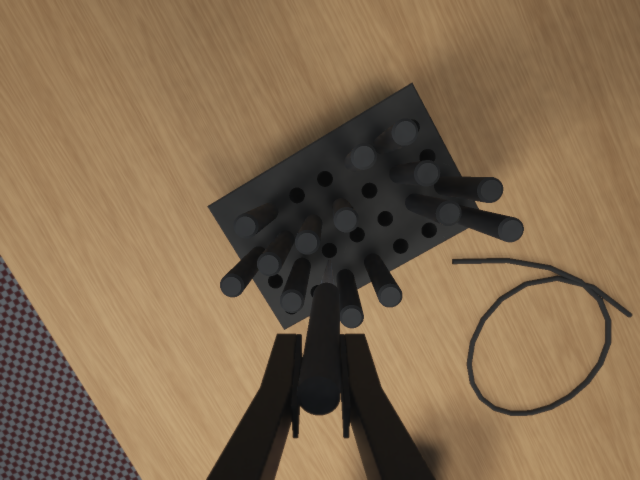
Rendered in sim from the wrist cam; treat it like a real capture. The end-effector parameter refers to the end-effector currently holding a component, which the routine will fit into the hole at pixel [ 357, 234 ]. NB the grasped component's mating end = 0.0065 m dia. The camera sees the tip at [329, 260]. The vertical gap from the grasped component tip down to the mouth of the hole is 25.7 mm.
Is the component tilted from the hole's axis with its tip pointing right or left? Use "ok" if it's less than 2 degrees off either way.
ok
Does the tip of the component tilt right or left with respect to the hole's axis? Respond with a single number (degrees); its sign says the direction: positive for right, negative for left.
1
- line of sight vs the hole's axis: 9 degrees
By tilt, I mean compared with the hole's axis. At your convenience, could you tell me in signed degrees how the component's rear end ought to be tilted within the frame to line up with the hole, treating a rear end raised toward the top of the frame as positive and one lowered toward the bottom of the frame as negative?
+4°
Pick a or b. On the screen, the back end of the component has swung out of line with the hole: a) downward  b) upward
a
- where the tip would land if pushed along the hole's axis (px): [329, 250]
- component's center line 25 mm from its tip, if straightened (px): [329, 273]
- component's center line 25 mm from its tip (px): [328, 277]
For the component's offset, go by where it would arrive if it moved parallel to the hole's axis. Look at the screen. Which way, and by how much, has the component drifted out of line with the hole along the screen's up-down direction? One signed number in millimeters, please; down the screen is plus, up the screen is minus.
+8 mm
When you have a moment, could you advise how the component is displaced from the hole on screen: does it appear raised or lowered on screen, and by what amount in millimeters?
Lowered, 8 mm
